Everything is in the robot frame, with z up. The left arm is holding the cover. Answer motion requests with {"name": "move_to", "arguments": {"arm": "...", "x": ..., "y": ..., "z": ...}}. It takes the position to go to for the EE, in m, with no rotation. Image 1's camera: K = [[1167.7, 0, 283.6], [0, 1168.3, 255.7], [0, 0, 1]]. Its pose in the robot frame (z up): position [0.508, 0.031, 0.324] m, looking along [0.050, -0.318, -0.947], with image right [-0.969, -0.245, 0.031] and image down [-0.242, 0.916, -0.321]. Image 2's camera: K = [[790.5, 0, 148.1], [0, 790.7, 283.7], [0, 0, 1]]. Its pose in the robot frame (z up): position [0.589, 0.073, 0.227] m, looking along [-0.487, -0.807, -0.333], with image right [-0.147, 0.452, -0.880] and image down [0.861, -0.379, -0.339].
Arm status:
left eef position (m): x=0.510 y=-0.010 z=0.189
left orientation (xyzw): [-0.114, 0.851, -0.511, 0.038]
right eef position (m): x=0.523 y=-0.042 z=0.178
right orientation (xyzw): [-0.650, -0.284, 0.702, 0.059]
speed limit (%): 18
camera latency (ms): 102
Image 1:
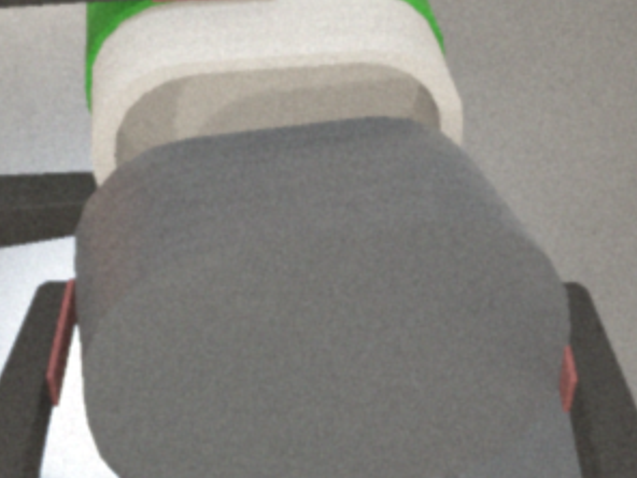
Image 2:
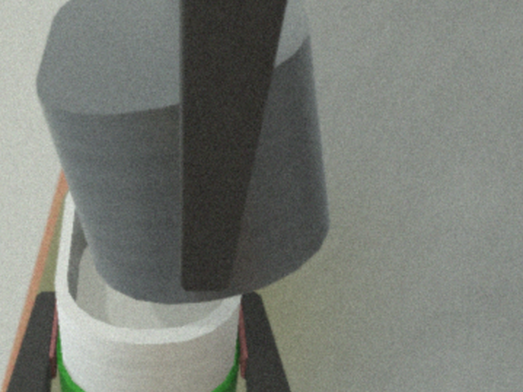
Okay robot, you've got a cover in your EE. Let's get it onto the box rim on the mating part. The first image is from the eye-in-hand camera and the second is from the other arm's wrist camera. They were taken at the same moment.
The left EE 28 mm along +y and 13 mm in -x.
{"name": "move_to", "arguments": {"arm": "left", "x": 0.497, "y": 0.018, "z": 0.189}}
